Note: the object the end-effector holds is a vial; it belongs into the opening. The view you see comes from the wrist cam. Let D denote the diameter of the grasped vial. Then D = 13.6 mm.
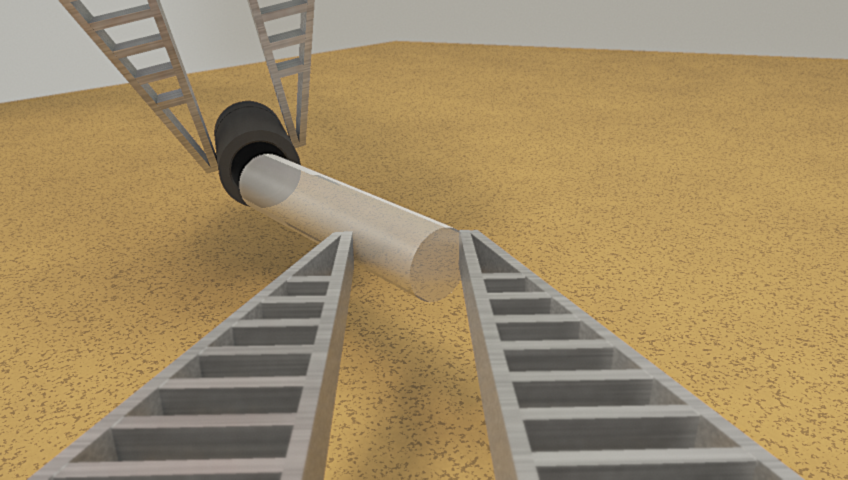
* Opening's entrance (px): (260, 169)
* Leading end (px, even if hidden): (264, 181)
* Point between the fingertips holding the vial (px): (406, 248)
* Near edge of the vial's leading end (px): (257, 157)
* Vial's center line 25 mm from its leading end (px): (322, 209)
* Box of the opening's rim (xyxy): [231, 142, 289, 196]
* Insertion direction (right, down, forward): [-0.30, -0.36, 0.88]
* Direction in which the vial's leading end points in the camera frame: [-0.65, -0.29, 0.70]
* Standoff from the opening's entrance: 0.97 cm
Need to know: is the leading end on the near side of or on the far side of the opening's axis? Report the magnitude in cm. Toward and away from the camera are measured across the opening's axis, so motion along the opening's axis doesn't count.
0.00 cm
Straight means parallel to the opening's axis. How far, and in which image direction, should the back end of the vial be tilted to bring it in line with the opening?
23° to the left
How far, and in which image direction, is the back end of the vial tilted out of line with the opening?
23° to the right
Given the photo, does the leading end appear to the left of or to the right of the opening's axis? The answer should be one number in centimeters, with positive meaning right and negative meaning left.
-0.01
